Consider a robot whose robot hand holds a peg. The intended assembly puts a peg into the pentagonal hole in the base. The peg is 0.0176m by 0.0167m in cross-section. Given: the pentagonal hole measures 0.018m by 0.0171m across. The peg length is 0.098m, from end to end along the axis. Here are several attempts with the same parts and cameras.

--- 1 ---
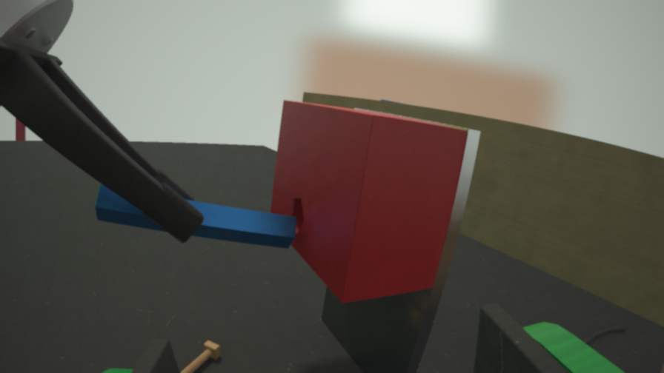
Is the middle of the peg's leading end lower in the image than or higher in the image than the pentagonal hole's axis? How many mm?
8.8 mm lower

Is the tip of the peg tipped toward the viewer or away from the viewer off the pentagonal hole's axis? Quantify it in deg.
3.0° toward

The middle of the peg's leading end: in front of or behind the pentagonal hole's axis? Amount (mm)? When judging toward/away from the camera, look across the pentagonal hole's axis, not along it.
2.9 mm in front

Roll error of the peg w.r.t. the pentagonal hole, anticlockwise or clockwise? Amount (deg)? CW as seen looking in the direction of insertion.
0.0°

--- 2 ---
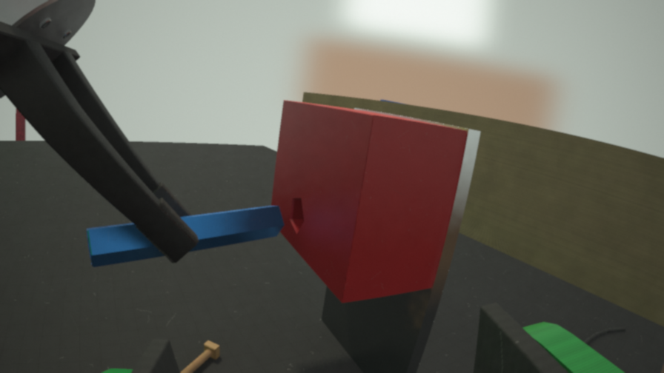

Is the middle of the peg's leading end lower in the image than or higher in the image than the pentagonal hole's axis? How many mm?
2.7 mm lower

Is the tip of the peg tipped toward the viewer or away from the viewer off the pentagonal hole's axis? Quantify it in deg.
13.6° away

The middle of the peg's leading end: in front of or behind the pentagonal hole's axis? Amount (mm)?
8.6 mm behind

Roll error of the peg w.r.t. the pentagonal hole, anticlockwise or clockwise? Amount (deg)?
0.0°

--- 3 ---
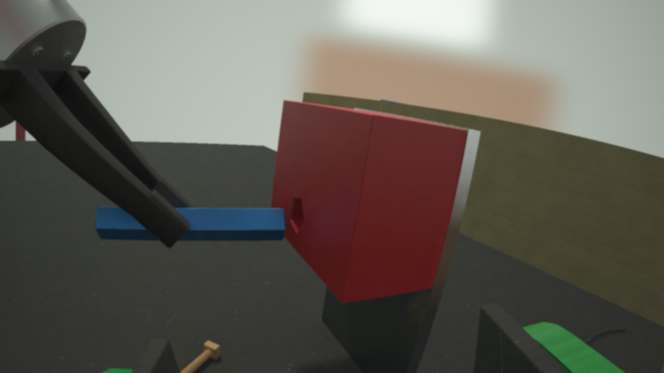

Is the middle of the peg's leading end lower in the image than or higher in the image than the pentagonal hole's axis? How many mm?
4.5 mm lower

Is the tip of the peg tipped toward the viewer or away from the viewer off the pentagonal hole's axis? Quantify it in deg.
10.3° toward

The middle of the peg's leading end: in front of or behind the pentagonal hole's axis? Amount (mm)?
1.6 mm behind

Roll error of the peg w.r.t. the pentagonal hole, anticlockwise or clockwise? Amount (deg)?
0.7° clockwise
